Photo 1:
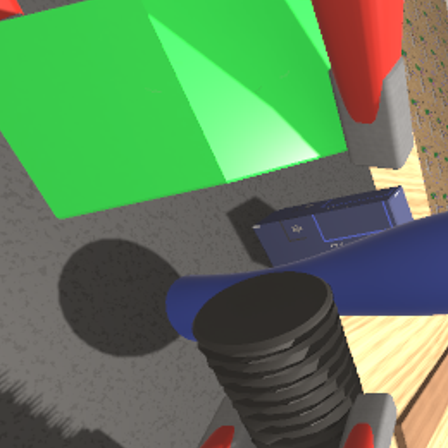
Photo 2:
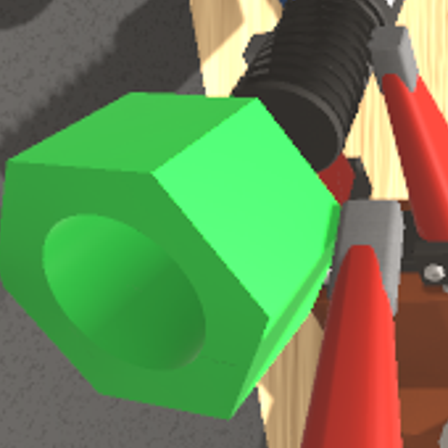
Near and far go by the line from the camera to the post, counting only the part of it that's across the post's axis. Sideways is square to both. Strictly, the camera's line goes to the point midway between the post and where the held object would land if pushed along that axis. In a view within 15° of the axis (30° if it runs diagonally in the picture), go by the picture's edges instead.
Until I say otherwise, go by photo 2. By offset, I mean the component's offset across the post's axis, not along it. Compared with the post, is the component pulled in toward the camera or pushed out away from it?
Pulled in

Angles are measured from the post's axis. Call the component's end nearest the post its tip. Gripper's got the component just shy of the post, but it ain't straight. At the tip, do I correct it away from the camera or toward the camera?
Toward

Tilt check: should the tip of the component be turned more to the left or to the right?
left

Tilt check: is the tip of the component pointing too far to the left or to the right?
right

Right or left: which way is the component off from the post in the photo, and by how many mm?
Left, 2.7 mm

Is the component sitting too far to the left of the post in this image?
Yes

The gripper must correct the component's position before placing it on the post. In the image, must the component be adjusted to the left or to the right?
To the right
